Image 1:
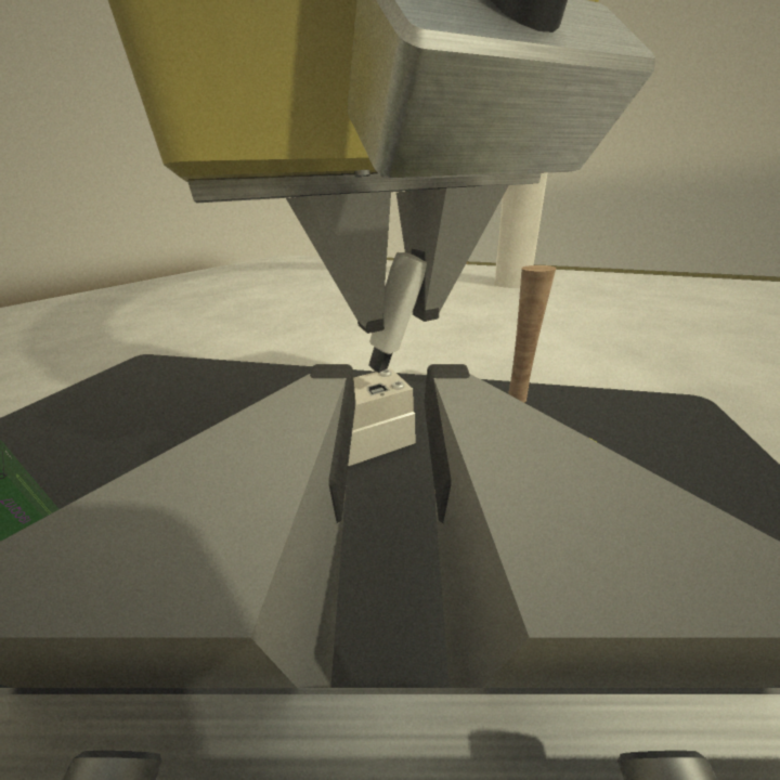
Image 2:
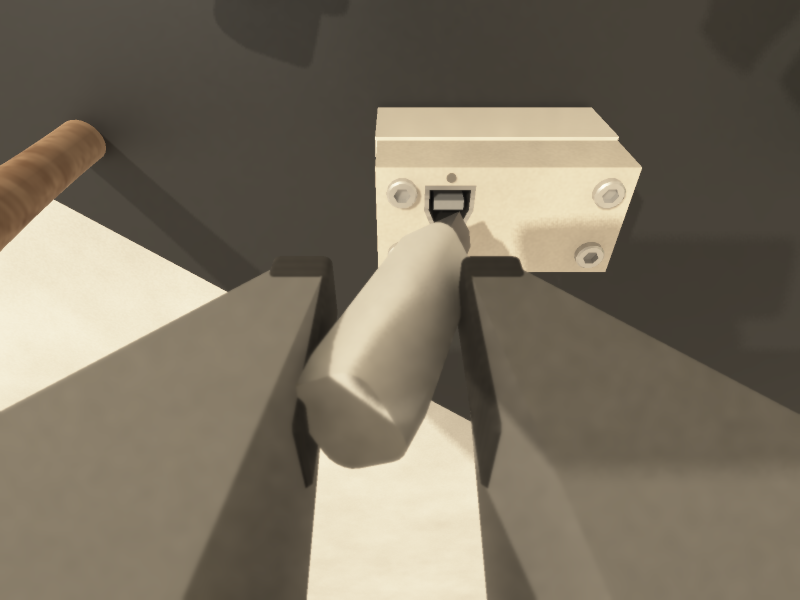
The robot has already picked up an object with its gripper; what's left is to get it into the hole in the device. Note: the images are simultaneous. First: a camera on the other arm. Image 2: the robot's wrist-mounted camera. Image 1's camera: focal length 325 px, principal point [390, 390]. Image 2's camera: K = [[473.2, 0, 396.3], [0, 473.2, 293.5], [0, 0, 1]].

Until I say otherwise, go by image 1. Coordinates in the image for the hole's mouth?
[377, 388]

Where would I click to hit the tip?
[377, 367]

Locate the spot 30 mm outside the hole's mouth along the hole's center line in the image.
[372, 332]

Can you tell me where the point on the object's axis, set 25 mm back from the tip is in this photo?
[392, 321]

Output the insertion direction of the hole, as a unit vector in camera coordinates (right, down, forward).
[0.06, 0.86, 0.50]

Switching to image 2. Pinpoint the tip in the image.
[449, 235]

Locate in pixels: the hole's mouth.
[449, 206]

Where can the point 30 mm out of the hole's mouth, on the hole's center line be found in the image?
[464, 296]

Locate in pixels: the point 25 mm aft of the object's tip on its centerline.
[417, 295]

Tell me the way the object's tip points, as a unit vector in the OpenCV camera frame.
[0.29, -0.46, 0.84]

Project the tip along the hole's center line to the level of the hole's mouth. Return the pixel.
[444, 205]

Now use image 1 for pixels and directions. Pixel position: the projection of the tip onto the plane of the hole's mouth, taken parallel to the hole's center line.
[379, 388]

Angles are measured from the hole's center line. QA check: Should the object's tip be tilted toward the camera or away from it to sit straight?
The tip should be tilted 4.3° toward the camera.

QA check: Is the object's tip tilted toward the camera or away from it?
The tip is tilted 4.3° away from the camera.

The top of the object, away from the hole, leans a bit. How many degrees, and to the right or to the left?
19.5° to the right

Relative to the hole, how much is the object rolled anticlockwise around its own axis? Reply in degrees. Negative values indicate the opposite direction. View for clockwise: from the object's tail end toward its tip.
32.0

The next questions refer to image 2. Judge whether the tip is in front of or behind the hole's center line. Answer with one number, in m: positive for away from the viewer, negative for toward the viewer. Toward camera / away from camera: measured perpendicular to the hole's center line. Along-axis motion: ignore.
-0.0005
